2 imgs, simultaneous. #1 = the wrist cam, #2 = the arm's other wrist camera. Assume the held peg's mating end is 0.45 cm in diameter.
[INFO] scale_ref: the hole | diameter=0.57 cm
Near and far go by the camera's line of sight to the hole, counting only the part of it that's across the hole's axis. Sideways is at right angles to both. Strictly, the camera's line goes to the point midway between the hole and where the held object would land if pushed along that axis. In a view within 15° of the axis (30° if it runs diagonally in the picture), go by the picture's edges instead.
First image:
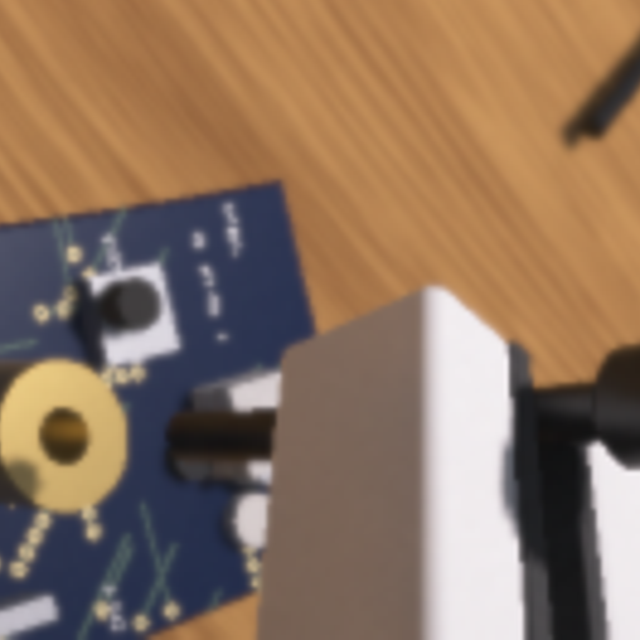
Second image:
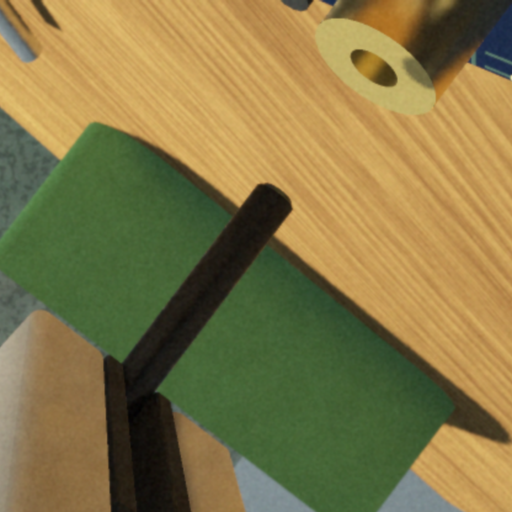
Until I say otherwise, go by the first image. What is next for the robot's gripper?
It's lined up and straight, so guide it straight in.
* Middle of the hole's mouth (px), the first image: [64, 436]
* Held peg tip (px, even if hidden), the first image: [181, 436]
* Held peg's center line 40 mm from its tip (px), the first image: [583, 413]
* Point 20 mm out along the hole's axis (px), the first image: [211, 438]
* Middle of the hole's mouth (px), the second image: [373, 68]
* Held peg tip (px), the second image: [278, 192]
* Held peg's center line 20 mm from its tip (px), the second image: [160, 347]
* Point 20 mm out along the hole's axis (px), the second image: [256, 222]
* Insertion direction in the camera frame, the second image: [0.61, -0.79, 0.01]
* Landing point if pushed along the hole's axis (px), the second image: [372, 68]
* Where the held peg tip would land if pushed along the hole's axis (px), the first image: [65, 434]
